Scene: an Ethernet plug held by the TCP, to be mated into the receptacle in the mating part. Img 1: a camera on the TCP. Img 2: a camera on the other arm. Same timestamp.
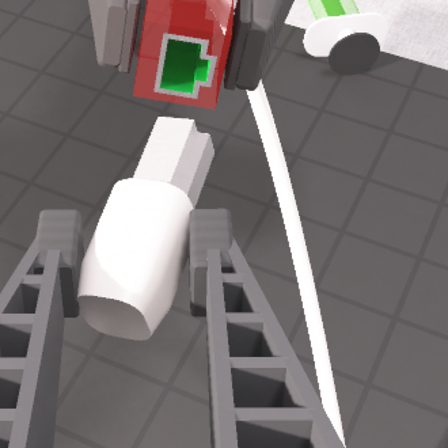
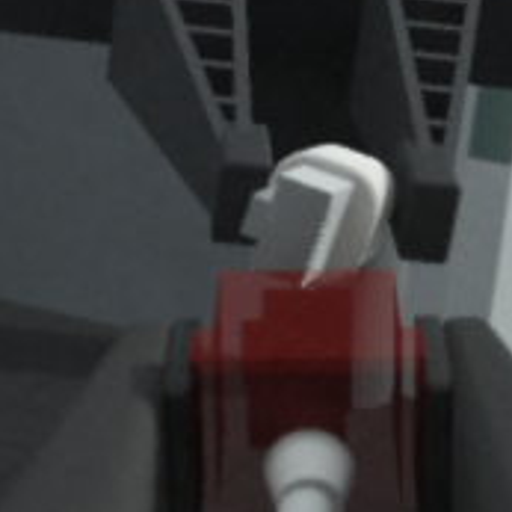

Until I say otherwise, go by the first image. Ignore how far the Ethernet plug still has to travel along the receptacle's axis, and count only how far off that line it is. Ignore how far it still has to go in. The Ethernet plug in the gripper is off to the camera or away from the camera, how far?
To the camera, 2.6 mm.
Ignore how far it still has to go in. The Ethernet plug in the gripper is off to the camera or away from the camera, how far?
To the camera, 2.6 mm.
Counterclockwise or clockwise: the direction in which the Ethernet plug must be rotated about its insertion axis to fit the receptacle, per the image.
clockwise
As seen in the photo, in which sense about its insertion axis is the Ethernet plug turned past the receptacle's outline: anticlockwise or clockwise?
anticlockwise
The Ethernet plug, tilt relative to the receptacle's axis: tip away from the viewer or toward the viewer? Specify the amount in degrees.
Toward, 14.7°
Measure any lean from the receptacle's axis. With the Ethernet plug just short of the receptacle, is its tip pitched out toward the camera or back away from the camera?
Out toward the camera
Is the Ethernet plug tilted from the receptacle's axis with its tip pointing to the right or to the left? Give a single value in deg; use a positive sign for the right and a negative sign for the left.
12.1
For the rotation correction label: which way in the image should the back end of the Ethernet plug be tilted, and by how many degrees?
Right, 12.1°
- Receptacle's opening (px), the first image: (180, 66)
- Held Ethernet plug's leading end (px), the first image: (183, 139)
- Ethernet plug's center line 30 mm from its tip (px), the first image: (128, 279)
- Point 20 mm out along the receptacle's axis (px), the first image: (173, 127)
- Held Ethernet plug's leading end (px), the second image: (290, 230)
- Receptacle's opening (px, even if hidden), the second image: (307, 351)
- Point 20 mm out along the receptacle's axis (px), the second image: (306, 274)
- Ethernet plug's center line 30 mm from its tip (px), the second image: (336, 207)
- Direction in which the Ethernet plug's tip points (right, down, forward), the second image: [-0.19, 0.08, -0.98]
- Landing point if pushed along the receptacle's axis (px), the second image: (289, 327)
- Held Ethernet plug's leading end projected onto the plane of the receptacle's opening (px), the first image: (191, 56)
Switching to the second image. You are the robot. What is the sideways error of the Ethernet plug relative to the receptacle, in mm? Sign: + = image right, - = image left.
-1.8 mm
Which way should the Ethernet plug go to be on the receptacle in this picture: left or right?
right
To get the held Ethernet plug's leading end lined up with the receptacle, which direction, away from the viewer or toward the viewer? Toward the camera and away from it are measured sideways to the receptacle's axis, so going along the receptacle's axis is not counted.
Away
